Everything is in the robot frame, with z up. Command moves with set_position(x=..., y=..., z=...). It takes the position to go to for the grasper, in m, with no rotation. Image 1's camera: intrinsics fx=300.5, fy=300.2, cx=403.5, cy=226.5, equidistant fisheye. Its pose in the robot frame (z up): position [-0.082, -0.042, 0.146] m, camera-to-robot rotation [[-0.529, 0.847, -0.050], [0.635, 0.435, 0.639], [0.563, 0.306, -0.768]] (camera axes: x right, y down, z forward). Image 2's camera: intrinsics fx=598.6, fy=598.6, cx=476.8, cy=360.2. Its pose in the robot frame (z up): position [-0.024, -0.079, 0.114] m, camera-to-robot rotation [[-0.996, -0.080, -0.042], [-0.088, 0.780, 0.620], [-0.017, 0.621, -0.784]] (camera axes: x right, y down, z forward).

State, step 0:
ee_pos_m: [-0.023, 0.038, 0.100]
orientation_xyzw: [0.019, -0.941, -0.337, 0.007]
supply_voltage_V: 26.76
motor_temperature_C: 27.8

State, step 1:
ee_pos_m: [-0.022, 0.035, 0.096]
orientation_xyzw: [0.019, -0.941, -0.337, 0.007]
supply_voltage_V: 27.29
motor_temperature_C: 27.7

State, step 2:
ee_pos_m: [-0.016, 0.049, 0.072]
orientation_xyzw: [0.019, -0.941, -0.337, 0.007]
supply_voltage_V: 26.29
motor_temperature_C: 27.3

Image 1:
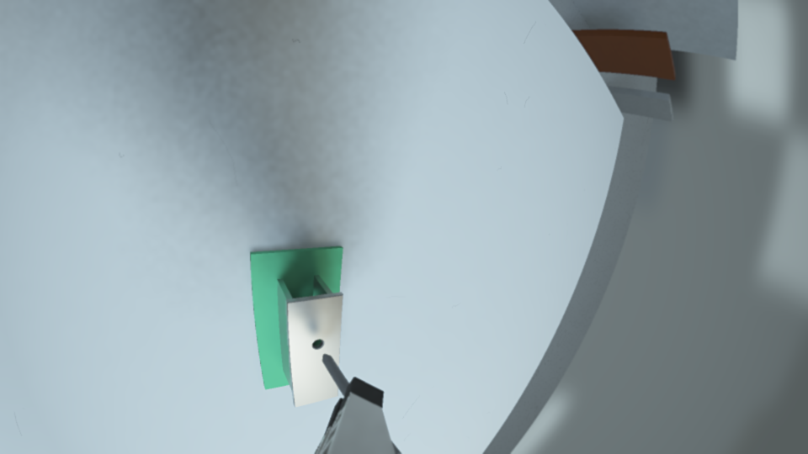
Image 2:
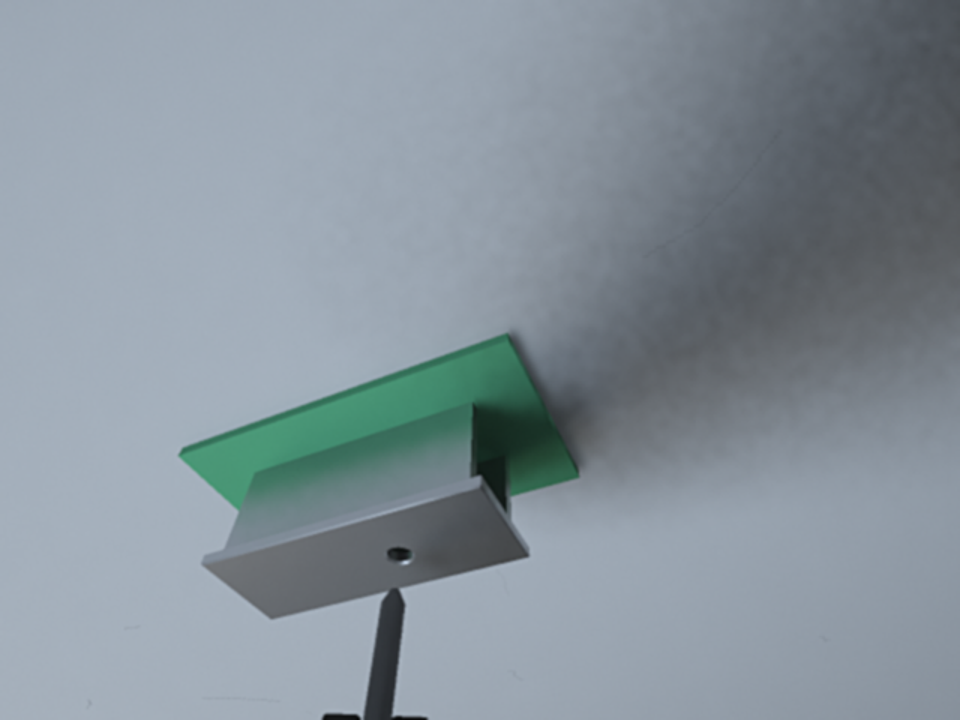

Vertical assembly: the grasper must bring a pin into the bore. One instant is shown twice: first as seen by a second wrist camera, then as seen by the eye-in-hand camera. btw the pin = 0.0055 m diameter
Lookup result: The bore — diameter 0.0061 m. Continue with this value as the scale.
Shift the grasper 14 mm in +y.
set_position(x=-0.016, y=0.063, z=0.072)
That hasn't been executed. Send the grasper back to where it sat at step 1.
set_position(x=-0.022, y=0.035, z=0.096)
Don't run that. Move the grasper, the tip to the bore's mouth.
set_position(x=-0.016, y=0.049, z=0.063)
